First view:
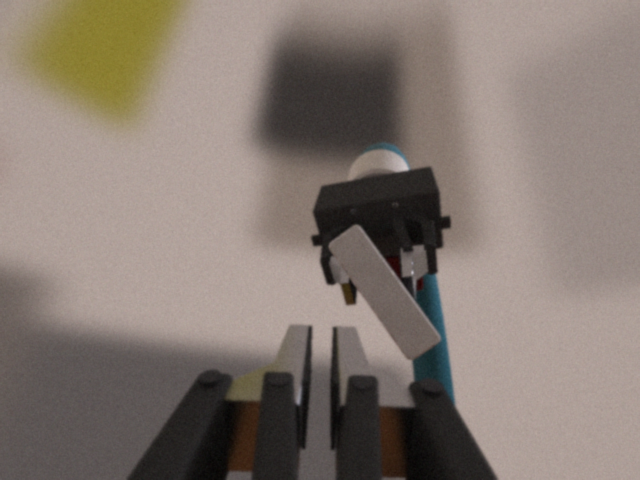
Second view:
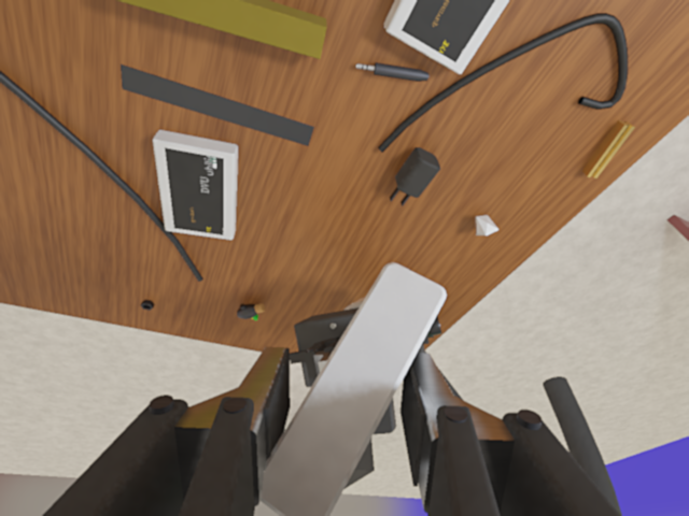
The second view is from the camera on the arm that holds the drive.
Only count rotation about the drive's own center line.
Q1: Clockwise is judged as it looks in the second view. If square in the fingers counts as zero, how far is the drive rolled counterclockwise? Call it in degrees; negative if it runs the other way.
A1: -29
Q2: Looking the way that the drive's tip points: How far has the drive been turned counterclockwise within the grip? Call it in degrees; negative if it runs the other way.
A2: -29
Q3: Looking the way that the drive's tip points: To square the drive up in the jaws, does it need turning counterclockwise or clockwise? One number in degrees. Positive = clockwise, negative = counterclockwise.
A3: -29
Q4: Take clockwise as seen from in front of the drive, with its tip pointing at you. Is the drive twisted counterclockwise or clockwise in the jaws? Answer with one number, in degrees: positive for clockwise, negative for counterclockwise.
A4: -29
